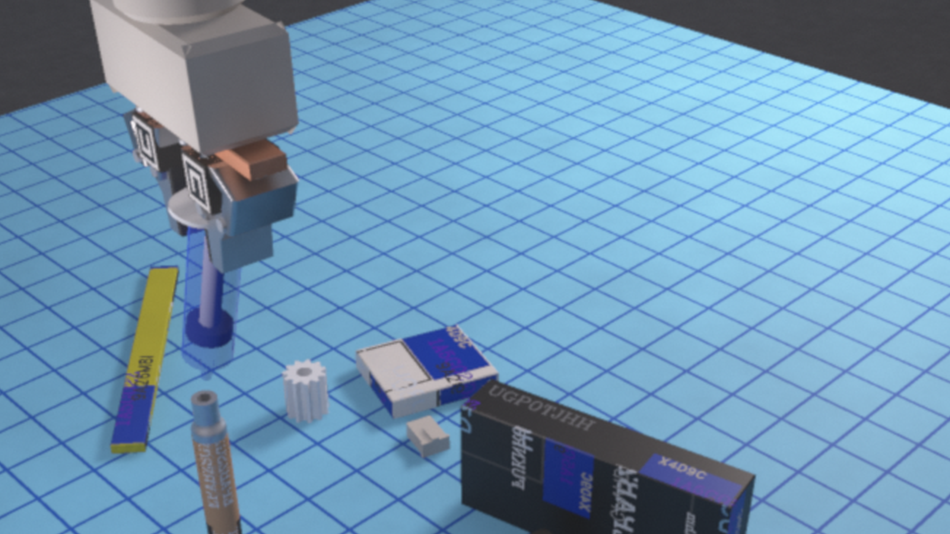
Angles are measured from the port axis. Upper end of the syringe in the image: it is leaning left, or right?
right
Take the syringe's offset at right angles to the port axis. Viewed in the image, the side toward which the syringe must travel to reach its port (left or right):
Left
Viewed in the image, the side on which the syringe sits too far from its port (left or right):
Right
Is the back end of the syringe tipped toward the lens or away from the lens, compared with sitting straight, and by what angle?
Toward the lens, 8.1°
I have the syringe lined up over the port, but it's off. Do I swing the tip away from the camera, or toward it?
Toward the camera.
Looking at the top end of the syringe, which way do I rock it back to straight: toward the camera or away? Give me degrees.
Away from the camera, 8.1°
